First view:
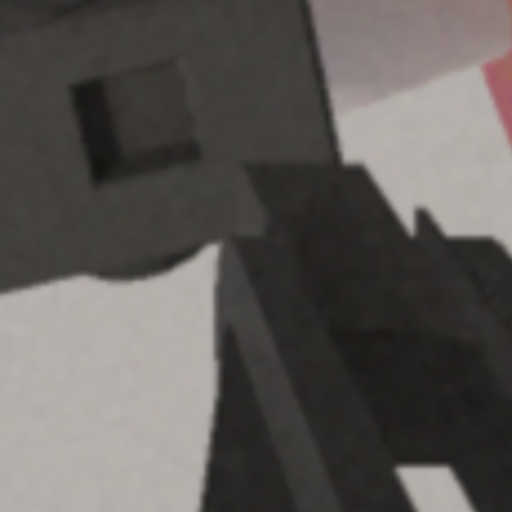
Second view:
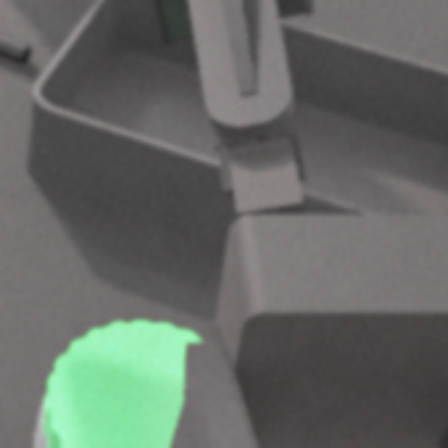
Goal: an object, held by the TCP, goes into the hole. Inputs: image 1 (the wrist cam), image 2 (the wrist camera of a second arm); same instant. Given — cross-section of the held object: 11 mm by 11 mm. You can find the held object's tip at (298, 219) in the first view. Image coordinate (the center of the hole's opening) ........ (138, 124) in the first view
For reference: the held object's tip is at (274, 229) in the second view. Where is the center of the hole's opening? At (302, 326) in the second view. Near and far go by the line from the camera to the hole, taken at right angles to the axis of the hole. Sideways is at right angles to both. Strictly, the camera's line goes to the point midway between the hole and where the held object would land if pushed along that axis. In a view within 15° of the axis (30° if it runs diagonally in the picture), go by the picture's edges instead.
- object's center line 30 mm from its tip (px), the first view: (384, 385)
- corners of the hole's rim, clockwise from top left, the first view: (71, 86), (180, 60), (204, 161), (97, 187)
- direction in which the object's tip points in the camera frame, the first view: [0.00, -0.25, 0.97]
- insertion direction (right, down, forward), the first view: [0.00, -0.25, 0.97]
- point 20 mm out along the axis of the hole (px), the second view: (282, 221)
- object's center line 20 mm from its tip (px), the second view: (259, 148)
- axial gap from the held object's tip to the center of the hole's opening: 28.6 mm
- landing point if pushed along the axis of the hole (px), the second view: (299, 371)
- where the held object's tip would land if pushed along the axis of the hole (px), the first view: (243, 111)
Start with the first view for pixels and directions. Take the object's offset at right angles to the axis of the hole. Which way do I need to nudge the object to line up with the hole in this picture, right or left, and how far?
Left, 10.8 mm
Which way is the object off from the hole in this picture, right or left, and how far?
Right, 10.8 mm
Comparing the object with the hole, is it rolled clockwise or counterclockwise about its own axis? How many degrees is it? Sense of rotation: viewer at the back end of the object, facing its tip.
clockwise, 15°
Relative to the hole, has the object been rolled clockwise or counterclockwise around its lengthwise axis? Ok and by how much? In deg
clockwise, 15°
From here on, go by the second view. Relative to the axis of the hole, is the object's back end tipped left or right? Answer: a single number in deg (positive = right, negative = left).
0
